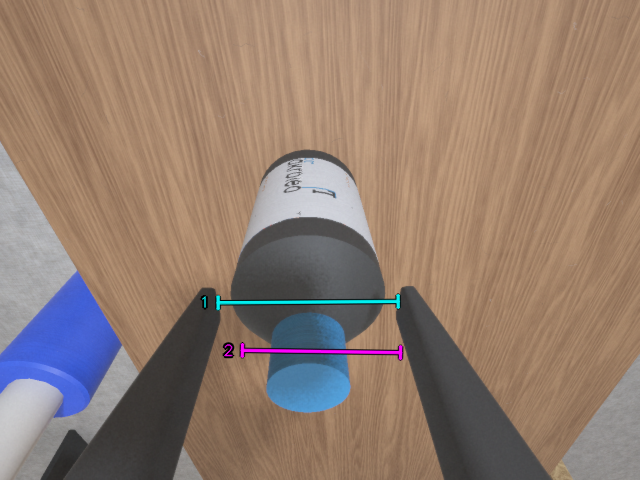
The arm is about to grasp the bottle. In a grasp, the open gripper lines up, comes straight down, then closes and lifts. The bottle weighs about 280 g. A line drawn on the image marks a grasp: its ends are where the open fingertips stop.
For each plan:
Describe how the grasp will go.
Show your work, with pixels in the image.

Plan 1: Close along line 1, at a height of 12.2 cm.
Open fingertips: (218, 302) and (398, 301)
Way in: clear.
The fingers overlap it by 2.0 cm from their tips.
They meet a corner or a slope.
That's too steep for friction to hold.
Answer: It slips out as the fingers close.
